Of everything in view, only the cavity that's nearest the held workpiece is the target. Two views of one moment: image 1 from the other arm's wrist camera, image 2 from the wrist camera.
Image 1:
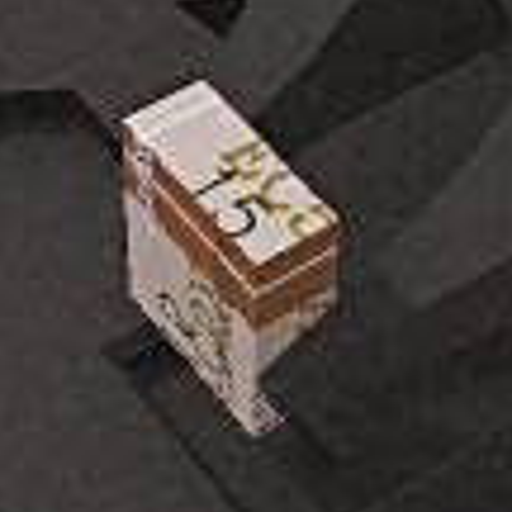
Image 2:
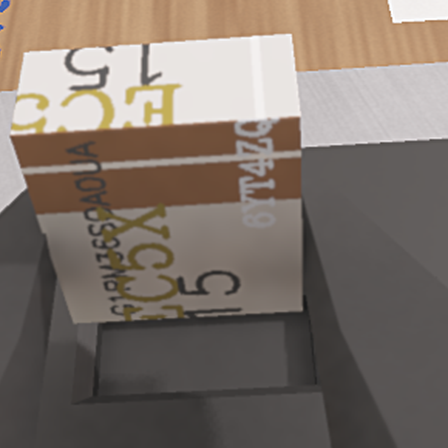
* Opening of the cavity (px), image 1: [228, 400]
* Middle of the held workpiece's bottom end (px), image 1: [228, 343]
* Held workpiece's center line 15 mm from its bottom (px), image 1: [228, 252]
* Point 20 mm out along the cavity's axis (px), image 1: [228, 284]
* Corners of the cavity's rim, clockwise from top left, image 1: [122, 351], [207, 304], [337, 451], [250, 504]
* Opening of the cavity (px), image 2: [202, 335]
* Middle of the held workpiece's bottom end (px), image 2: [187, 276]
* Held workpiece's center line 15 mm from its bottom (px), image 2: [171, 182]
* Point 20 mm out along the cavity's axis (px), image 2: [185, 225]
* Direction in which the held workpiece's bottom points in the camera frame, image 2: [0.08, 0.68, 0.73]
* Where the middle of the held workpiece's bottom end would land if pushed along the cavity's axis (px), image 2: [196, 333]
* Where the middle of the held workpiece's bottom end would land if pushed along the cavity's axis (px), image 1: [229, 405]
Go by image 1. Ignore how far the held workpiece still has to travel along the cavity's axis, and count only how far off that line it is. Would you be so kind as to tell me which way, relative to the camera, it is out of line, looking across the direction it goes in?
Toward the camera
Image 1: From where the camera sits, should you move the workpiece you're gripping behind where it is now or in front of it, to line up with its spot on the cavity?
Behind
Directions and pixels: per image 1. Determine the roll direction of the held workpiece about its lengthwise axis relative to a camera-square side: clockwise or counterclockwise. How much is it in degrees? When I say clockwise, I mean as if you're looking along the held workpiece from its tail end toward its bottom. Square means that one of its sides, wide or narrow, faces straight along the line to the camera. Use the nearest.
Counterclockwise, 35.0 degrees
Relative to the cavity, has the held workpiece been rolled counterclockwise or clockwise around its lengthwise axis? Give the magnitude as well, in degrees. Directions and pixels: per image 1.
0.0 degrees
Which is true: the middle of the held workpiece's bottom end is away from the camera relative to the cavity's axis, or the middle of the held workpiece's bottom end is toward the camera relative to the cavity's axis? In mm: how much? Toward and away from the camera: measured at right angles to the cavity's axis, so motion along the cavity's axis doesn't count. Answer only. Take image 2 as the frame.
Away, 0.4 mm
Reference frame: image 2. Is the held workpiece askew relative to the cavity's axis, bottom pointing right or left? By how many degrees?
Right, 0.1 degrees
